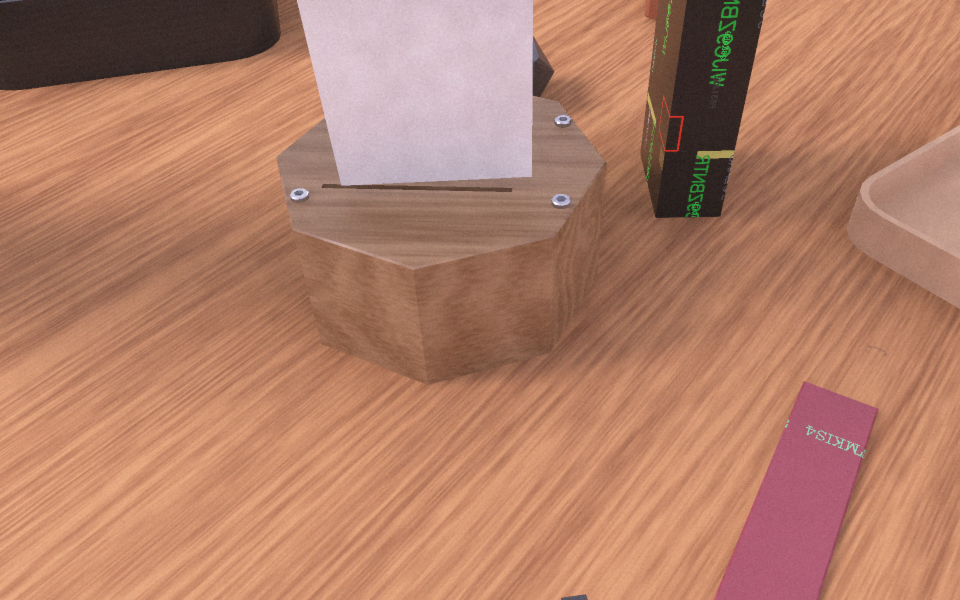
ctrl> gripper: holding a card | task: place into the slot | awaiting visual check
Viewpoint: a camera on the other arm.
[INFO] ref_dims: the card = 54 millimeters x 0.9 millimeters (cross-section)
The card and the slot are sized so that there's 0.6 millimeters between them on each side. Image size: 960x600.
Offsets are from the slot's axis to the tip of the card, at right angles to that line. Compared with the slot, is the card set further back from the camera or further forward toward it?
Further forward

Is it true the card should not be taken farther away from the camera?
No

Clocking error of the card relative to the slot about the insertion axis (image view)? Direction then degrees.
CCW 6 deg

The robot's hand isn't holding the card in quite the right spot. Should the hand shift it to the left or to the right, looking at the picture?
It should shift it to the left.

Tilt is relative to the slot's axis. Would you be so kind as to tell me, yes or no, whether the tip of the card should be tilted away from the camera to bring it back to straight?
No

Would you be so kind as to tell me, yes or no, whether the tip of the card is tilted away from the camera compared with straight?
Yes

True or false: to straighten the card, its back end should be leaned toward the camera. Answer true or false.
false
